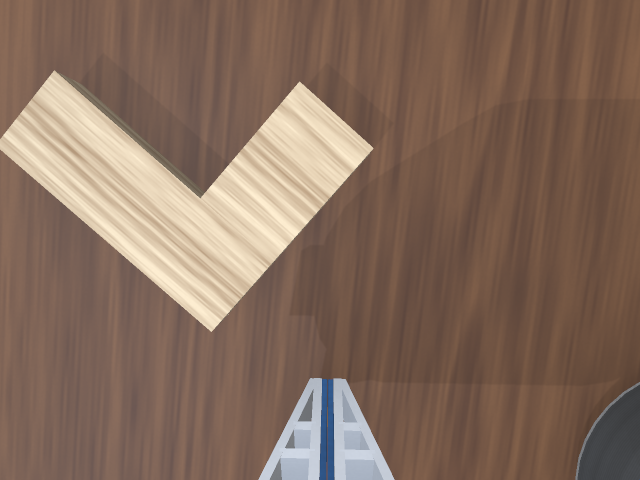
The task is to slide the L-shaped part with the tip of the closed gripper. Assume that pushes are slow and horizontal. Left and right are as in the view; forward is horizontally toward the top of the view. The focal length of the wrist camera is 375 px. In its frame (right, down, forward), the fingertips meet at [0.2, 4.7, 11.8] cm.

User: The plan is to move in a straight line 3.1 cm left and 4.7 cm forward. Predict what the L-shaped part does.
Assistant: It slides along with almost no turn.

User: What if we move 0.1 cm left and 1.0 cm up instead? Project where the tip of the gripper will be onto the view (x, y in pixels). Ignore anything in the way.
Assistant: [323, 406]

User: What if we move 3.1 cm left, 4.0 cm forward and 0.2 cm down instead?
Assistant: [229, 261]

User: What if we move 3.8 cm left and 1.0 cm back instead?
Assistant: [209, 418]
